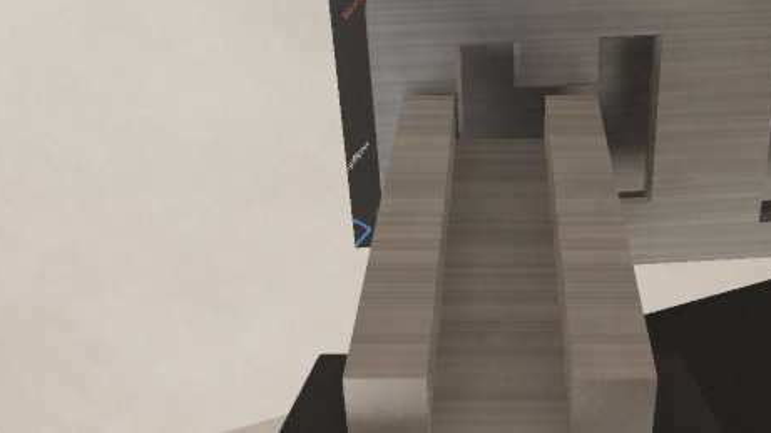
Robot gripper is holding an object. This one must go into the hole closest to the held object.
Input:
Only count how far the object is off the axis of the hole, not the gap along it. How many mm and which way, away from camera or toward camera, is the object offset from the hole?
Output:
8.9 mm away from the camera.
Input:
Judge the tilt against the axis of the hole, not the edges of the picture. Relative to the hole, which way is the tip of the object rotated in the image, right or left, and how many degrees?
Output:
Right, 4 degrees
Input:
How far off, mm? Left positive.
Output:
14.2 mm
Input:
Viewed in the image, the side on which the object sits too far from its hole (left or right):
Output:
Left
